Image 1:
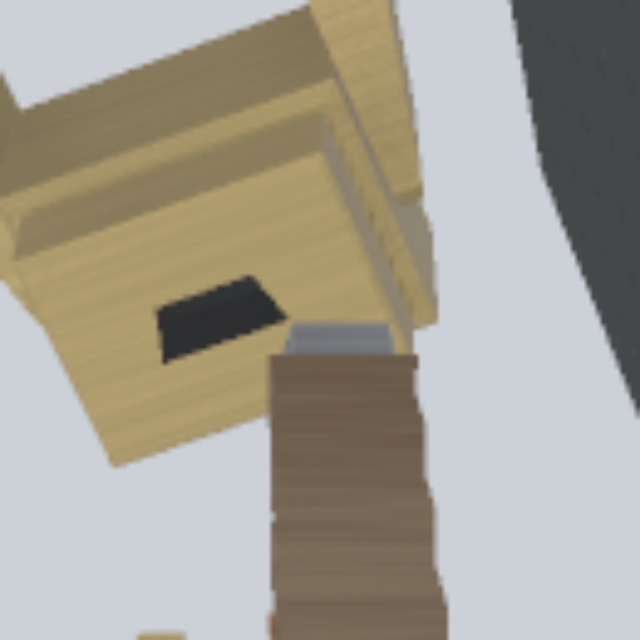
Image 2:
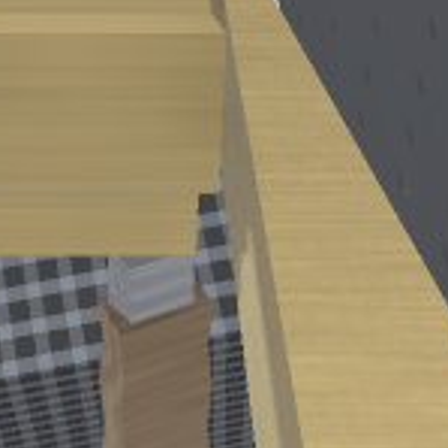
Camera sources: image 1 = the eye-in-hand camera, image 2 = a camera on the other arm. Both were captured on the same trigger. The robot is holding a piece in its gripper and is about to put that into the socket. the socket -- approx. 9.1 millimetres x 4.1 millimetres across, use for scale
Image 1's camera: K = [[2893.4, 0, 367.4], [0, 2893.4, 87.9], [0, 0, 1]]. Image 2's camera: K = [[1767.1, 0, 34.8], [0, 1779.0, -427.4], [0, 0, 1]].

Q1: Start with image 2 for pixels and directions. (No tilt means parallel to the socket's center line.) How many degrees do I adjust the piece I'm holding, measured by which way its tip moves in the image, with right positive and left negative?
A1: 2°
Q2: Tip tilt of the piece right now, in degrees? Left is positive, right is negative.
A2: +2°
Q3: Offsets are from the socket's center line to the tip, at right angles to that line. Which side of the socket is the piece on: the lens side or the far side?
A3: the far side
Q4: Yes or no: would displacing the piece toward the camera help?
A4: Yes
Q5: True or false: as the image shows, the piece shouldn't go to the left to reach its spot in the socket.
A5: False
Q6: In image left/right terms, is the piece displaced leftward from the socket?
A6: No
